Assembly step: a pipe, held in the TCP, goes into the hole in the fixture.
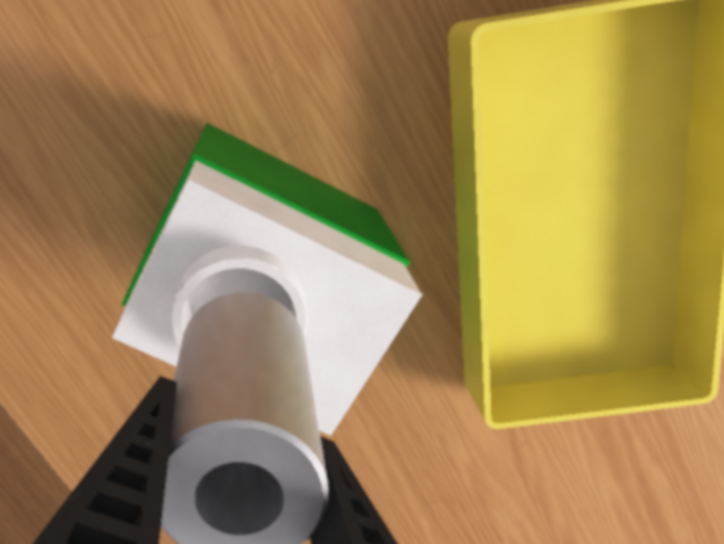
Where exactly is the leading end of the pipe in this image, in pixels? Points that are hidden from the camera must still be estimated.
(243, 349)
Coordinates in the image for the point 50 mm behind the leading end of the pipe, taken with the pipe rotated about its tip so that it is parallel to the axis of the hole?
(240, 465)
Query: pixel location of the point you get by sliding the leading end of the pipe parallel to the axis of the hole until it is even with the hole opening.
(244, 316)
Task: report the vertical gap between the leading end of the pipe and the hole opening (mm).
21.5 mm
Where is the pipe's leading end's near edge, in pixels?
(245, 292)
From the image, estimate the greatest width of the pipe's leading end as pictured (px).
124 px
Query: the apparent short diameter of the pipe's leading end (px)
111 px
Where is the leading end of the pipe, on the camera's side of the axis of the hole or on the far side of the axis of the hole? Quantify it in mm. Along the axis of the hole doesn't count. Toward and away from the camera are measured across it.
camera's side, 1.9 mm
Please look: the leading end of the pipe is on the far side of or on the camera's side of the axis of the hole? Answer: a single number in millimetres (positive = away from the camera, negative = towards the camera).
-1.9
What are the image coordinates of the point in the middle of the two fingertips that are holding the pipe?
(243, 420)
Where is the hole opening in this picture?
(239, 321)
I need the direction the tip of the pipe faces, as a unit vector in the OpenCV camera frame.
[0.01, -0.36, 0.93]
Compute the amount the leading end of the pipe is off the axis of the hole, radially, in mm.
2.4 mm
